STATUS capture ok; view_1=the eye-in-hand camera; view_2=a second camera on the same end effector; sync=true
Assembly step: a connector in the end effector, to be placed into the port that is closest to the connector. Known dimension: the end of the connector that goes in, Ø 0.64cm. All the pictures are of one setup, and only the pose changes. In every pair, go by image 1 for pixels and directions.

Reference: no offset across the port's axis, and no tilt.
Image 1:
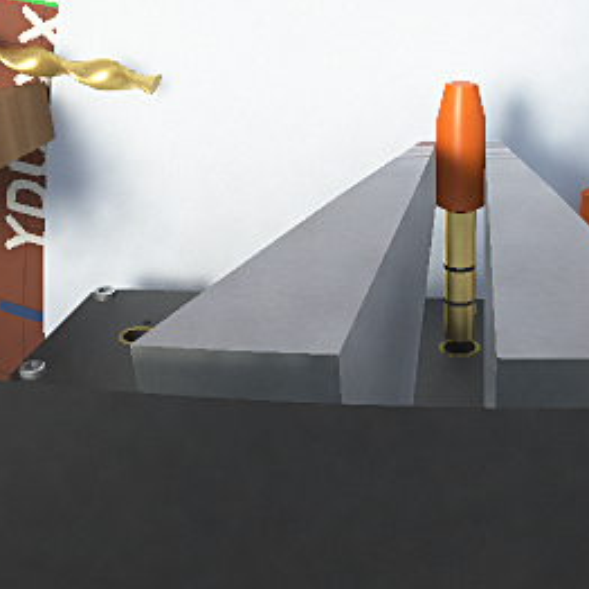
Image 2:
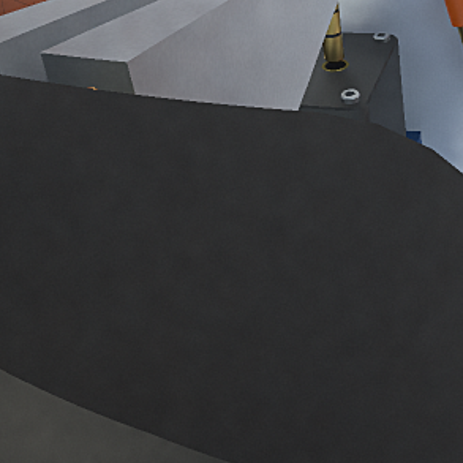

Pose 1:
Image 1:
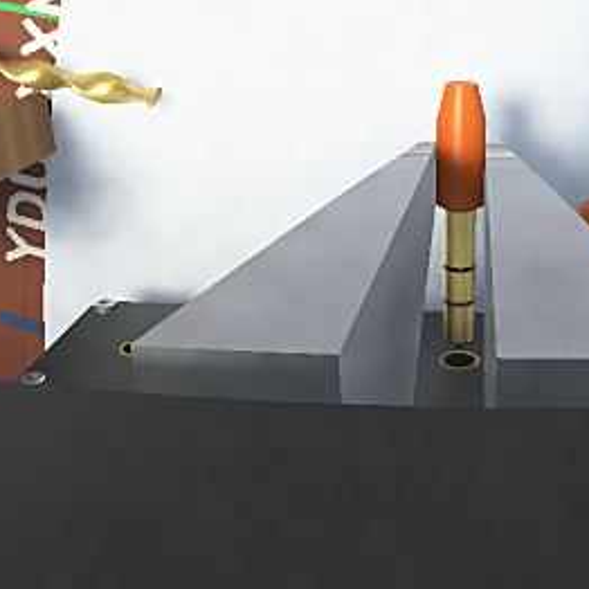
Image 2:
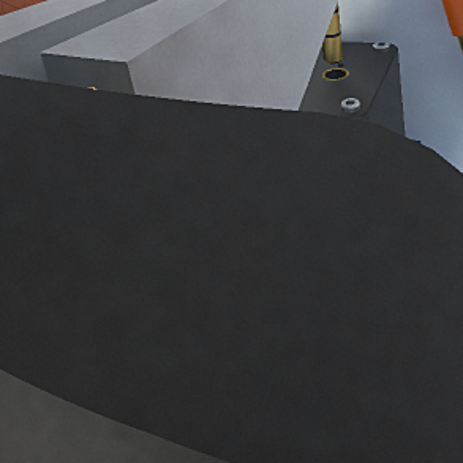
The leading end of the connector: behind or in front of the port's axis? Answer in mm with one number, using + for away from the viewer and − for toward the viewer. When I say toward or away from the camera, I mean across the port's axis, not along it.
0
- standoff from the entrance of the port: 5 mm

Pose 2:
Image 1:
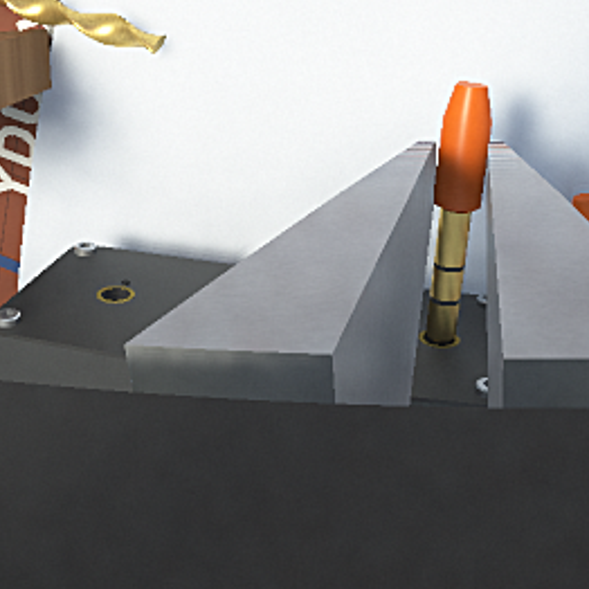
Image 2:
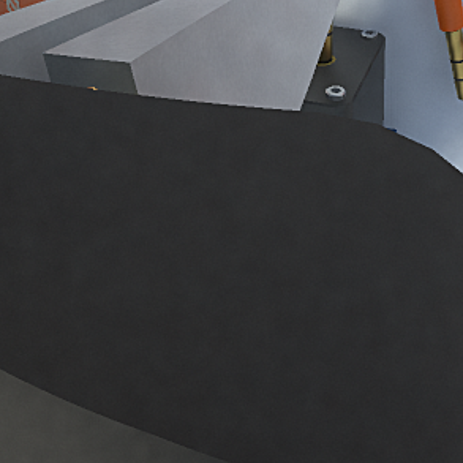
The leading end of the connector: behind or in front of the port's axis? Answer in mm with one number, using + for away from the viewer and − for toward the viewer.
0
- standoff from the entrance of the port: 0 mm

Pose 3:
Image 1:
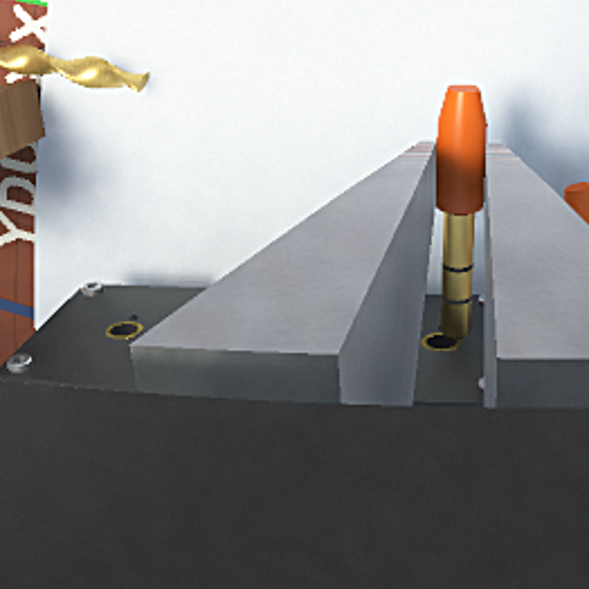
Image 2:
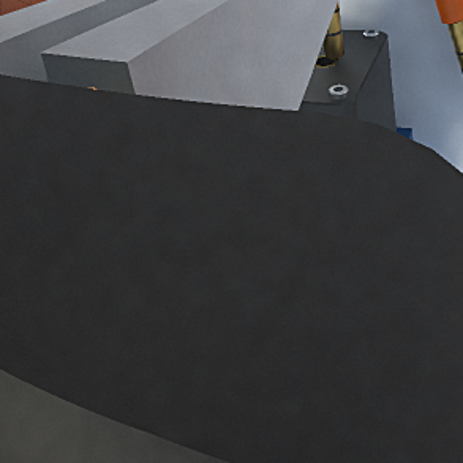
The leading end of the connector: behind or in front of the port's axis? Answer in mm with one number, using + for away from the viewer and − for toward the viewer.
2
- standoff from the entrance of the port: 1 mm

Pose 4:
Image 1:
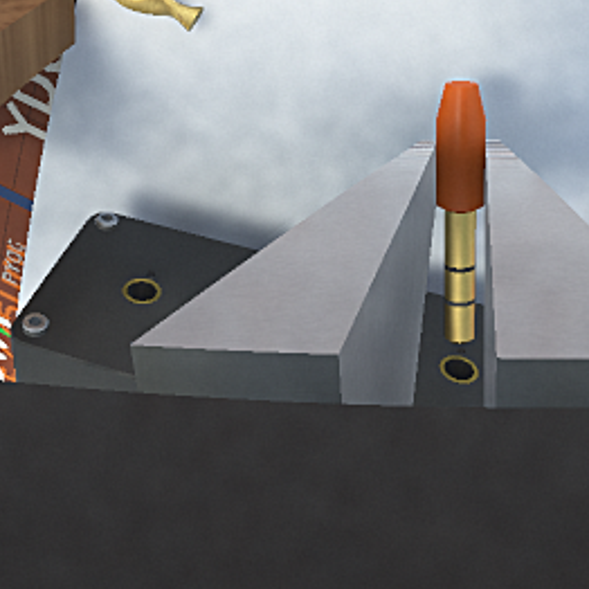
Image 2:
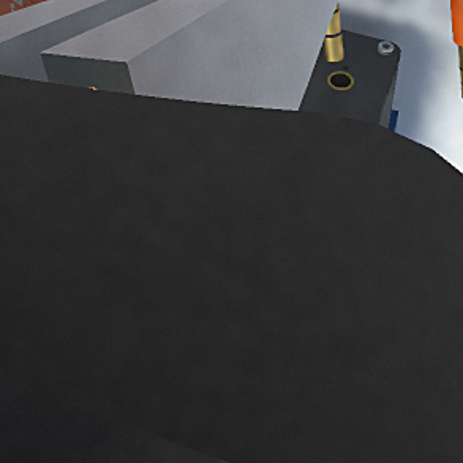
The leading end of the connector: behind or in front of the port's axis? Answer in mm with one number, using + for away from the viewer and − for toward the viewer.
-2
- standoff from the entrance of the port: 10 mm

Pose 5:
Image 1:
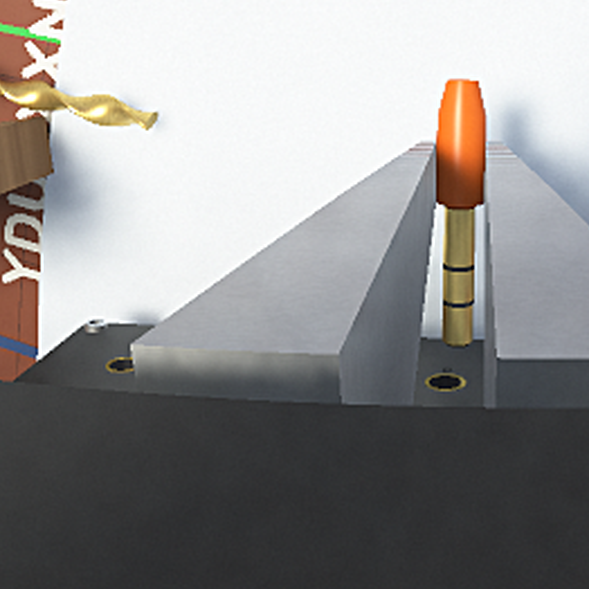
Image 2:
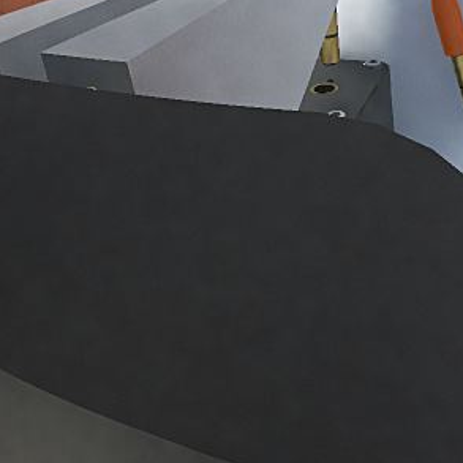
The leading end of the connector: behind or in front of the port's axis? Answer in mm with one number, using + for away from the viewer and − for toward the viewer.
1
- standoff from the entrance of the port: 8 mm
